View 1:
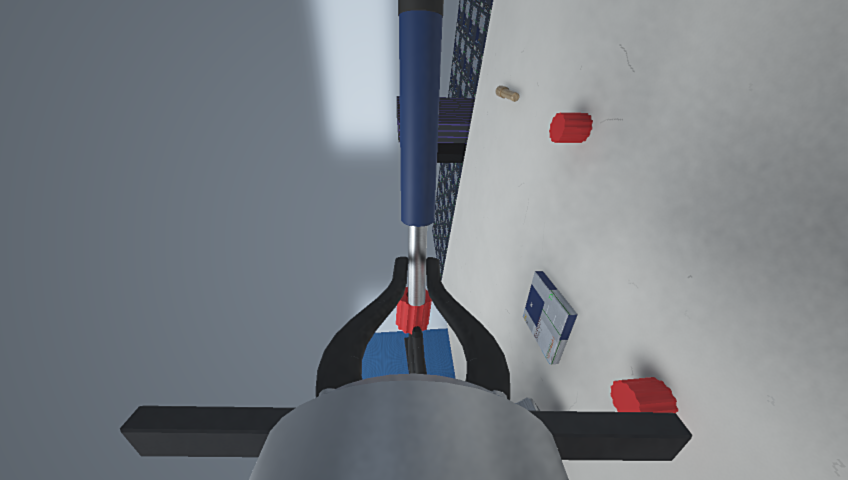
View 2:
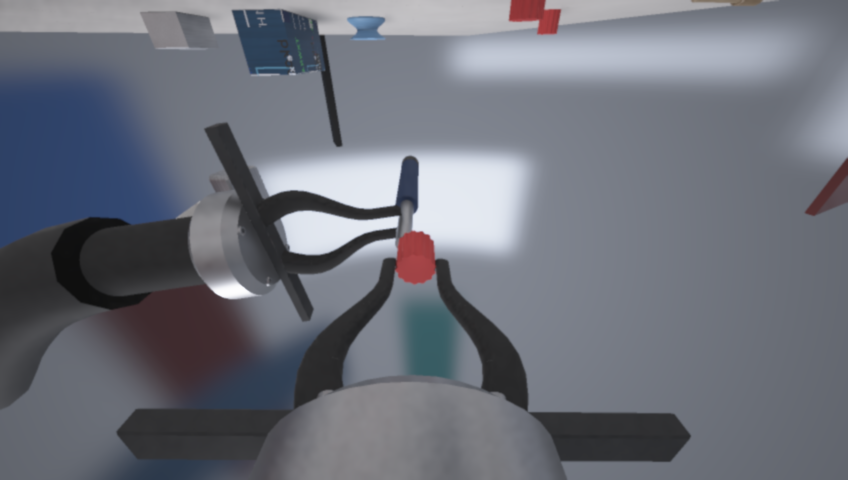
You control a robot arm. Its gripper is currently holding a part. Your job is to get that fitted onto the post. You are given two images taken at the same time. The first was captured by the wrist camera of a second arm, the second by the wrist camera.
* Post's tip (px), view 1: [416, 300]
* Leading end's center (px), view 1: [415, 295]
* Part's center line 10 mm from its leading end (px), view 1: [413, 310]
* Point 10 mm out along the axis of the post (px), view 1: [416, 316]
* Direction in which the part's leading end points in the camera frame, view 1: [0.10, -0.91, -0.41]
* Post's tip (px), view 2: [403, 243]
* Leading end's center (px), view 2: [416, 245]
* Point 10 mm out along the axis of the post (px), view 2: [402, 255]
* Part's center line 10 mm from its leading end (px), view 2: [415, 257]
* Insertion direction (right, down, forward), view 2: [-0.01, -0.54, 0.84]
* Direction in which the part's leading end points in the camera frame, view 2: [-0.02, -0.60, 0.80]
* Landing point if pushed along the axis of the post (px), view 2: [416, 244]
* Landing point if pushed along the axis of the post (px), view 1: [415, 293]
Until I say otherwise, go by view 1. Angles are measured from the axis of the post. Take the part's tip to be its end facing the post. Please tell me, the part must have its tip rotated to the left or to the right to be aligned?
To the left.
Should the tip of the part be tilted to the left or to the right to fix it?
The tip should be tilted to the left.
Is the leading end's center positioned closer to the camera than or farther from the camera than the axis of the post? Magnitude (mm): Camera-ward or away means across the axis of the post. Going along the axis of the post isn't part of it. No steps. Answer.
6 mm farther
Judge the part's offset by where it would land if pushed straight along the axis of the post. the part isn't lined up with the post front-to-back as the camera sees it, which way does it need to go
forward, toward the camera
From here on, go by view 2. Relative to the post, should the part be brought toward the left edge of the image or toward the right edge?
It should be brought toward the left edge.
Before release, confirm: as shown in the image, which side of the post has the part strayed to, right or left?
Right
